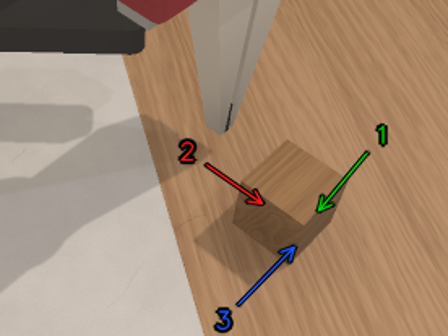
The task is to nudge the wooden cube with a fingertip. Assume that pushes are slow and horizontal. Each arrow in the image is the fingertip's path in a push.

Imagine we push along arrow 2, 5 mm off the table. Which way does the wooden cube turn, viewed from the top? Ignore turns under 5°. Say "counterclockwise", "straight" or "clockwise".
straight
